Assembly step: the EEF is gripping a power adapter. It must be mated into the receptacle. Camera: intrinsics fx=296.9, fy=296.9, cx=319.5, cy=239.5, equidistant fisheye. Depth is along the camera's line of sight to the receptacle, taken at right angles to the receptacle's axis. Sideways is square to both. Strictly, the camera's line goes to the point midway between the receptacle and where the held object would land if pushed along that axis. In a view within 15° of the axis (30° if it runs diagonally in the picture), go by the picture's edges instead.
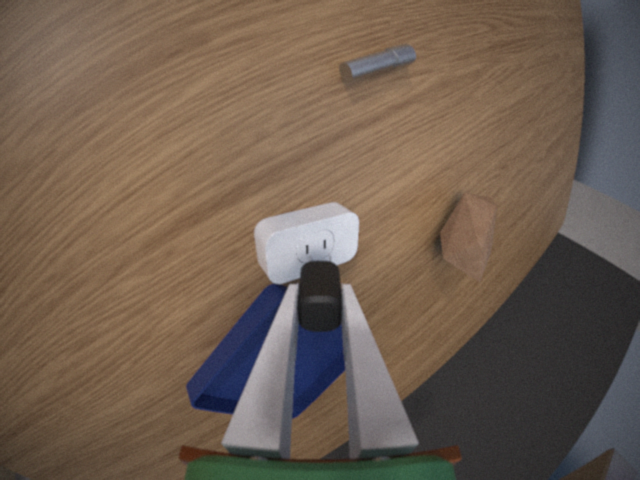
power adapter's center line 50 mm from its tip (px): (320,316)
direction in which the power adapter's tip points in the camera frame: [0.00, -0.52, 0.85]
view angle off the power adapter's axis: 35 degrees
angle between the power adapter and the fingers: 0 degrees
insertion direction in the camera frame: [-0.50, -0.44, 0.75]
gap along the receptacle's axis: 5 mm
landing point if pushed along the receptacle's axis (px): (315,255)
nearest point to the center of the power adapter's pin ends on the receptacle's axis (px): (320,250)
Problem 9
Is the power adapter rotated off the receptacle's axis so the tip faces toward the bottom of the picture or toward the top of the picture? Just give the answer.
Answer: up
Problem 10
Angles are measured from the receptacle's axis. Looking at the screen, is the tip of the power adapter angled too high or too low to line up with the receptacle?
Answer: Too high
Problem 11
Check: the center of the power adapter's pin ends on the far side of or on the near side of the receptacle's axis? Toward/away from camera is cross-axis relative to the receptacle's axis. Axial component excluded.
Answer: far side
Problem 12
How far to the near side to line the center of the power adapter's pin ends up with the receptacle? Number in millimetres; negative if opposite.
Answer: 5
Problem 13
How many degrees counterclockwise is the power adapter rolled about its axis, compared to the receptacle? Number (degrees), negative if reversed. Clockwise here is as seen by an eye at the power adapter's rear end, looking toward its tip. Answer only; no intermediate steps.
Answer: 0
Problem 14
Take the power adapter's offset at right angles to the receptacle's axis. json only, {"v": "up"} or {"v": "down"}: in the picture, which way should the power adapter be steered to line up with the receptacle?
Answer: {"v": "up"}
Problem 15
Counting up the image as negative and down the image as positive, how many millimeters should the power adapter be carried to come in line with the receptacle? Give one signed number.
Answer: -4 mm
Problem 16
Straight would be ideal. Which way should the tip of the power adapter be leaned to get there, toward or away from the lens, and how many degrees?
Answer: Toward the lens, 18°
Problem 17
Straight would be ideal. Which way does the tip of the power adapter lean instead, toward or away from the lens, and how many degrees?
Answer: Away from the lens, 18°
